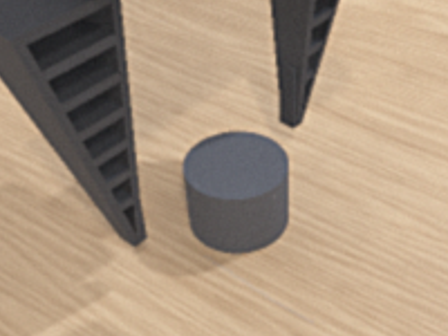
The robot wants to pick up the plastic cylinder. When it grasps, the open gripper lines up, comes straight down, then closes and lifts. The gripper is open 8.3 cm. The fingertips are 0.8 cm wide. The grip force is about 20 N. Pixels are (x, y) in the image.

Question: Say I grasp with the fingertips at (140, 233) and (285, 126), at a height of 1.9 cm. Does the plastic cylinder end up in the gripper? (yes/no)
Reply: yes
